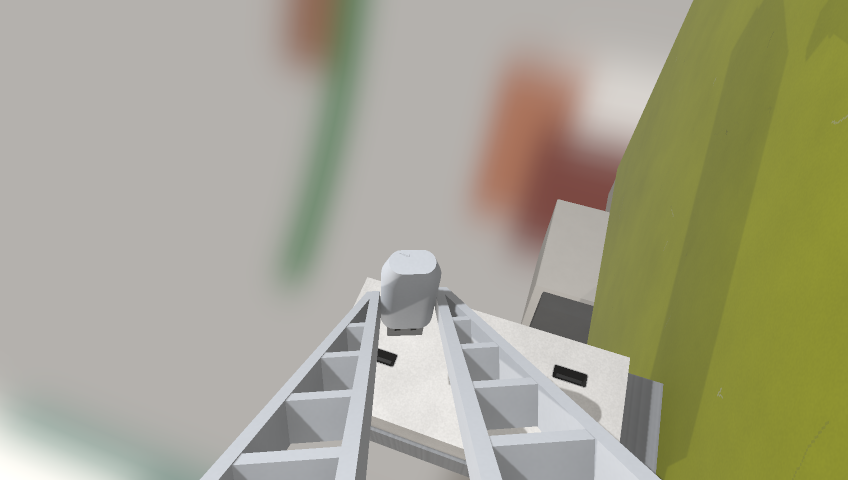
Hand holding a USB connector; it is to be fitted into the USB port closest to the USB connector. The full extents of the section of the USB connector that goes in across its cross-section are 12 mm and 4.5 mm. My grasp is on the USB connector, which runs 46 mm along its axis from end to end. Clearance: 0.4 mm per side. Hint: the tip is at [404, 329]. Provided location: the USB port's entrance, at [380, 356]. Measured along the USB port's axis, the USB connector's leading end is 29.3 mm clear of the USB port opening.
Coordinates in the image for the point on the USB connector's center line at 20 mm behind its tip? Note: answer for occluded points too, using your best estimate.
[407, 304]

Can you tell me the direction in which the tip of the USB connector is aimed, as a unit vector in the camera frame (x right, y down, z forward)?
[-0.08, 0.54, 0.84]

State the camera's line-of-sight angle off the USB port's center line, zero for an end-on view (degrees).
22°

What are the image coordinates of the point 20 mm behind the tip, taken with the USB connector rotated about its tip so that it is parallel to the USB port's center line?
[402, 302]

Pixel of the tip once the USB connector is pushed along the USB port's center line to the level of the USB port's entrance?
[407, 361]

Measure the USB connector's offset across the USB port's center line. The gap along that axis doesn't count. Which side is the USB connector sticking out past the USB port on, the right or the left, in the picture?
right

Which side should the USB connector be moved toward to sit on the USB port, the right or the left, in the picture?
left

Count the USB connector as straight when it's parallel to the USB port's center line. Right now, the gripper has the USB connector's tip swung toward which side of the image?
Left

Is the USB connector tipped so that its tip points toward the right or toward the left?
Its tip points toward the left.

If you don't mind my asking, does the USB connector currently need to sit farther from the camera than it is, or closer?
farther

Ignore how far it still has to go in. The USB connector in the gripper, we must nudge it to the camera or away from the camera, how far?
Away from the camera, 4 mm.

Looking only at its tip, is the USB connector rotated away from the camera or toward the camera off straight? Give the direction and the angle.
Away from the camera, 2°

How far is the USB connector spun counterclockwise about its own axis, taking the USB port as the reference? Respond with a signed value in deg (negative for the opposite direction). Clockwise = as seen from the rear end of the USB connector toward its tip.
23
